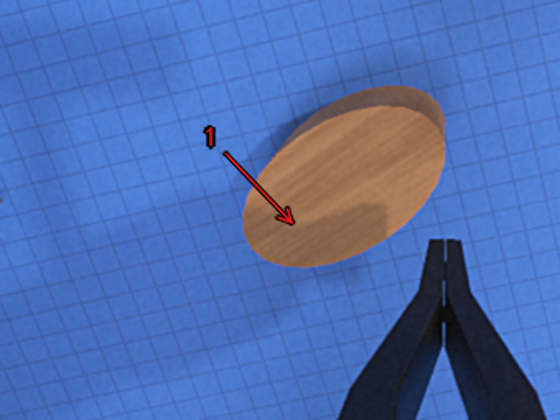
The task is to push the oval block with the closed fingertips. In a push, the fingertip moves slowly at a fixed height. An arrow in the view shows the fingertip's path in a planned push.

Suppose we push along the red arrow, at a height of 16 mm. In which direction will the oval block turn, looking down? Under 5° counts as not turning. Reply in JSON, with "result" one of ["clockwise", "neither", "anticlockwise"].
{"result": "anticlockwise"}
